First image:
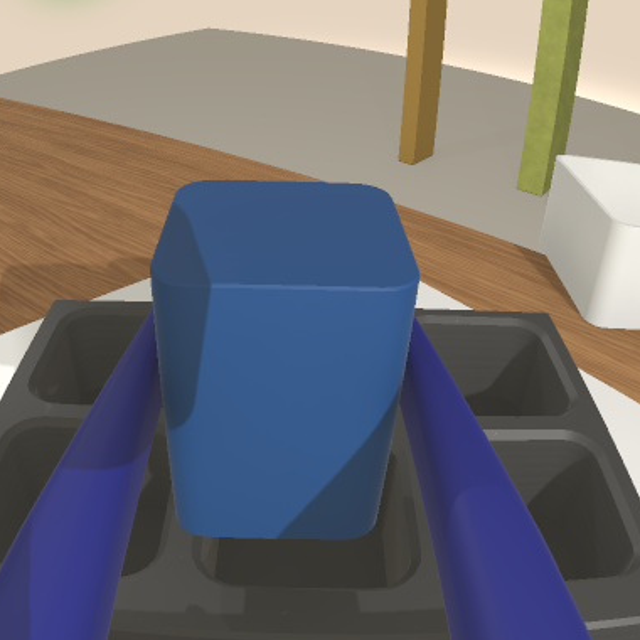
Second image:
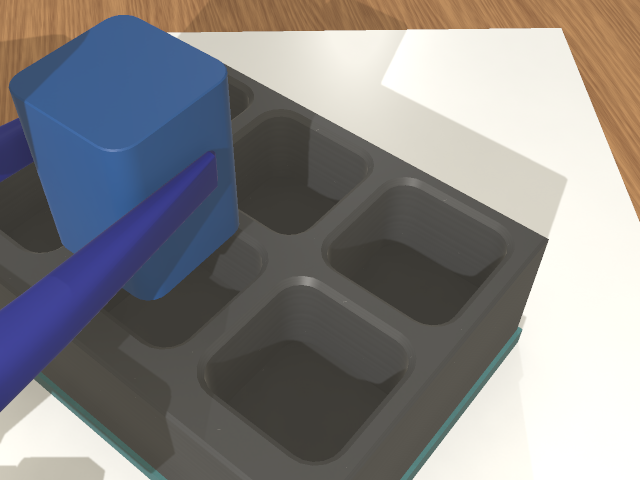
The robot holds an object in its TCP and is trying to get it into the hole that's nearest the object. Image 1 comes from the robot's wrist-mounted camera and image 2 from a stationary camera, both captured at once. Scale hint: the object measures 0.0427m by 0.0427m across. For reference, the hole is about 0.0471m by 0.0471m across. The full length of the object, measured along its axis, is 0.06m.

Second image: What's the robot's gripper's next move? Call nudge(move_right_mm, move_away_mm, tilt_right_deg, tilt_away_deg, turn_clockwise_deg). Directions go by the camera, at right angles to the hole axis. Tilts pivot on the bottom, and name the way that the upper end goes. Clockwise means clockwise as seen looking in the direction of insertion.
nudge(2.9, -6.9, 0, 1, 1)

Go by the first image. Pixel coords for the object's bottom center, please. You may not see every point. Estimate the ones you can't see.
(276, 465)

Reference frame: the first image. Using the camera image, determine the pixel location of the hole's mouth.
(306, 500)

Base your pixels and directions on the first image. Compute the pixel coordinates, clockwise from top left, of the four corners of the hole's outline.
(216, 429), (395, 434), (416, 582), (195, 578)

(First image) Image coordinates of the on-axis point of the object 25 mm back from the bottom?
(279, 380)

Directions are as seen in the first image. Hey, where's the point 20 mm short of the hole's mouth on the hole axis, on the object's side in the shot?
(311, 439)

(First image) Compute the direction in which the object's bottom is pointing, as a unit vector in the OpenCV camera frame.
[-0.01, 0.82, 0.57]

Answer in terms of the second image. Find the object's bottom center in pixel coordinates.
(151, 230)

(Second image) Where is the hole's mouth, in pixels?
(168, 264)

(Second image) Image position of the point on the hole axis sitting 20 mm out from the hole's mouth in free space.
(159, 222)

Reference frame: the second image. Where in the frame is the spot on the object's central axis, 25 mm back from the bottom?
(139, 173)

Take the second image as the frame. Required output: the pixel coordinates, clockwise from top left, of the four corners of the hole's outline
(60, 272), (169, 189), (273, 256), (166, 354)

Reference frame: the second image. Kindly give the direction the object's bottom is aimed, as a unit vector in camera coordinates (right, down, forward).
[-0.02, 0.65, 0.76]

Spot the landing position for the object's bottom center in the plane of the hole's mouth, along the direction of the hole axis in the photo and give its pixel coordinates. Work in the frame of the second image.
(155, 250)

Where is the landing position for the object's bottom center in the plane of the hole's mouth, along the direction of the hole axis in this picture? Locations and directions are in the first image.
(276, 494)
